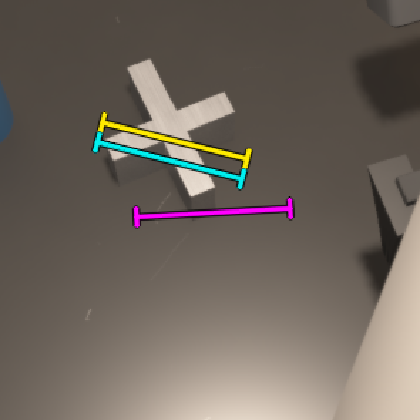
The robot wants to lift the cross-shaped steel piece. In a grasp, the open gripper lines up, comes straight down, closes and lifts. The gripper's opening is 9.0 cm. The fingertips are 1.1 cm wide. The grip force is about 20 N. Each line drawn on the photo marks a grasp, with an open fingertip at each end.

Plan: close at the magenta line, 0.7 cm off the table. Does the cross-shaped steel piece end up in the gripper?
No.
